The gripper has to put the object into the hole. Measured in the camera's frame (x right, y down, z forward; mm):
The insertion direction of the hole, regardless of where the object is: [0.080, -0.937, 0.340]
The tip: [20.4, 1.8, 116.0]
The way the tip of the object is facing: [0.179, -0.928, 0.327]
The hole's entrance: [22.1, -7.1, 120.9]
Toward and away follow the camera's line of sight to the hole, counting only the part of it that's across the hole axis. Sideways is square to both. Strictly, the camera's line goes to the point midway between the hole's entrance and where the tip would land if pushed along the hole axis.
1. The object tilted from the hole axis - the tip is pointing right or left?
right
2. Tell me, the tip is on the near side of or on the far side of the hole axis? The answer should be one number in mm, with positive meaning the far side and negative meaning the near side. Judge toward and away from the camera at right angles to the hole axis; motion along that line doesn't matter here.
-2
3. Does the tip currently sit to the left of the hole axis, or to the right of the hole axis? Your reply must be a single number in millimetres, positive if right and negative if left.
-1
